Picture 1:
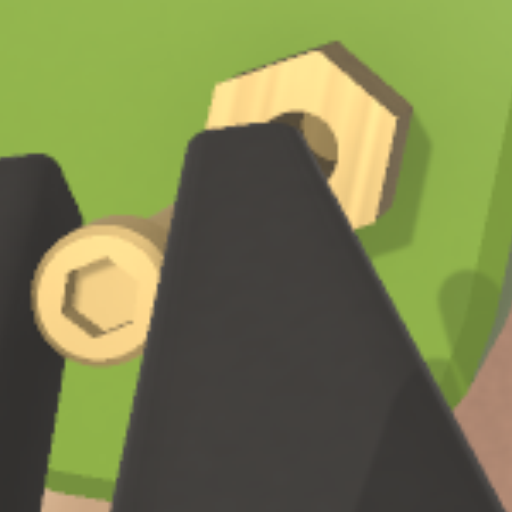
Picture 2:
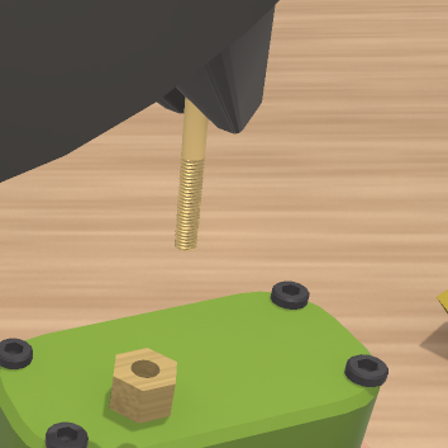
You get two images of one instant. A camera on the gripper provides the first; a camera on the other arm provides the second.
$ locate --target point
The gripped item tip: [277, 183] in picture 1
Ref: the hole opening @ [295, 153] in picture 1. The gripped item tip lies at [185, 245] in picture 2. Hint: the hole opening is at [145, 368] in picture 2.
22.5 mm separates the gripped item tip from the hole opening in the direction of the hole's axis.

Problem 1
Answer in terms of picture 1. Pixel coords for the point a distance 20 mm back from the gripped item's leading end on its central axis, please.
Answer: [137, 273]
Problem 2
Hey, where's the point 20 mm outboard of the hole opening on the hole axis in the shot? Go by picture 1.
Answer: [216, 205]
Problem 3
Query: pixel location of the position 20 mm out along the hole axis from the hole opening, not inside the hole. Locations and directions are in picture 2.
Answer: [162, 253]
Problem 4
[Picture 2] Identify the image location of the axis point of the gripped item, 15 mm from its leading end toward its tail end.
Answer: [194, 140]
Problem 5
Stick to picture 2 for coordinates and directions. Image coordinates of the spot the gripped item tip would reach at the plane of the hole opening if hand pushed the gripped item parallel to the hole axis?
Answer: [164, 377]
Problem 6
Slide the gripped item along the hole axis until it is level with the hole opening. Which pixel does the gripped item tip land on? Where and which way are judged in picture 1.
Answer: [355, 128]
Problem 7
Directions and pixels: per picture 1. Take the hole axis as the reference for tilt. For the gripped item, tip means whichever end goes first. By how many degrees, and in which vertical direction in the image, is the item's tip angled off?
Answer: 2° up
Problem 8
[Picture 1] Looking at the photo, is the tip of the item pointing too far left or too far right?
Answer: It's pointing too far right.
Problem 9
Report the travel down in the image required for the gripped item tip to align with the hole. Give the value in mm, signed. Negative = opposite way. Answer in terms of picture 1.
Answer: 1.2
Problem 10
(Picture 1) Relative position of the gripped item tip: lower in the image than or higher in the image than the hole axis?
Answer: Higher
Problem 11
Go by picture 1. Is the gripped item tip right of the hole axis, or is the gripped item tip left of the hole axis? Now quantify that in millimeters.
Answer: Right, 2.9 mm
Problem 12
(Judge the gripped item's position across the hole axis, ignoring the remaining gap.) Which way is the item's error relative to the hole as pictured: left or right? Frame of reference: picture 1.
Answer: Right
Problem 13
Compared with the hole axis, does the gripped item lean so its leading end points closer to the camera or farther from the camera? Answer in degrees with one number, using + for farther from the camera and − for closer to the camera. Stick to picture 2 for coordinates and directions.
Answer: -1
